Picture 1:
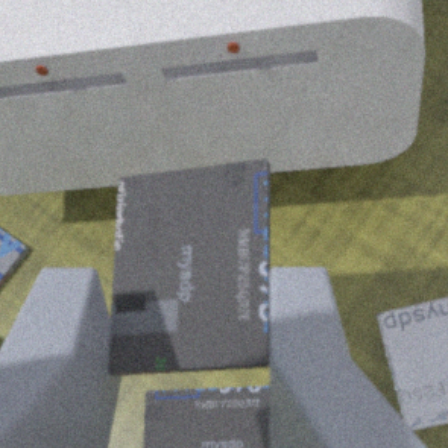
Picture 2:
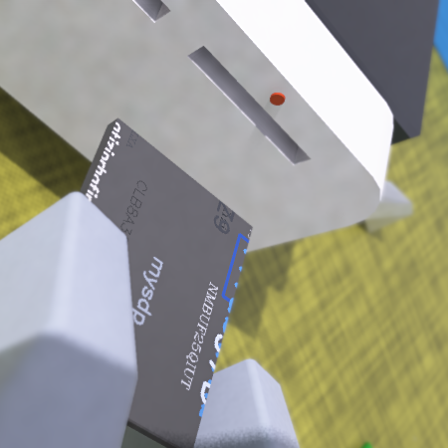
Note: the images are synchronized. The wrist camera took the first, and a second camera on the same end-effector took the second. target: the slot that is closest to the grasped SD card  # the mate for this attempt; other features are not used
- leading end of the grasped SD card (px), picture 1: (193, 170)
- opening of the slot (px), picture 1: (238, 66)
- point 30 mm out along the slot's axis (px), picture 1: (236, 239)
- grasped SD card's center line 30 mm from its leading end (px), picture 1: (187, 357)
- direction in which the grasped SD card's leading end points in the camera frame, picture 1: [0.00, -0.97, 0.25]
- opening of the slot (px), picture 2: (252, 110)
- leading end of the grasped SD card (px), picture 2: (184, 177)
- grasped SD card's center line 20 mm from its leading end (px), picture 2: (138, 312)
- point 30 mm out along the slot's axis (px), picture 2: (199, 287)
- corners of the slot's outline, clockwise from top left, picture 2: (186, 56), (203, 45), (311, 159), (293, 165)
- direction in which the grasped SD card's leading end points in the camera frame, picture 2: [0.33, -0.85, 0.41]
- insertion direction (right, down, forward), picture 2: [0.33, -0.85, 0.41]
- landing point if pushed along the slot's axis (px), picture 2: (217, 79)
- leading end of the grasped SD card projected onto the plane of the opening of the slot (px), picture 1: (196, 73)
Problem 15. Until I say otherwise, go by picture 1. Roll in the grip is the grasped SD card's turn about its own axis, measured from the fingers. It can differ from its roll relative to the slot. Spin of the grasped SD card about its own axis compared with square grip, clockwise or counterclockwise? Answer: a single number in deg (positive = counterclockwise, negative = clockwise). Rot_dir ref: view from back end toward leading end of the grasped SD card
+12
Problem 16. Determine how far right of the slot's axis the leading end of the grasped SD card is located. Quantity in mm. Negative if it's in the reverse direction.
-6.8
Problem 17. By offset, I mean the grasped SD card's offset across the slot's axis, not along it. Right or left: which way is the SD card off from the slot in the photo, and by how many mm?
Left, 6.8 mm
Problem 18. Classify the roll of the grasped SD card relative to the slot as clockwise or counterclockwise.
counterclockwise
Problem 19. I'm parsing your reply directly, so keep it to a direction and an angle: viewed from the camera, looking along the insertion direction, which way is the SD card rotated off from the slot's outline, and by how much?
counterclockwise 4°
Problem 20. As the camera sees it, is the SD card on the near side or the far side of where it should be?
the far side
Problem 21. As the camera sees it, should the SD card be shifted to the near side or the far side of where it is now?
the near side
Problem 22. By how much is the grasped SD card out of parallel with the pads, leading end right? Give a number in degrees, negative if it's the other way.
0
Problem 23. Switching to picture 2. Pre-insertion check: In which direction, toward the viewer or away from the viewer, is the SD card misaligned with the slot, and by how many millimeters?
Toward the viewer, 4.0 mm
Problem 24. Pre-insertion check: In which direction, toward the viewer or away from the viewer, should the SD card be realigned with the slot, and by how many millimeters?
Away from the viewer, 4.0 mm
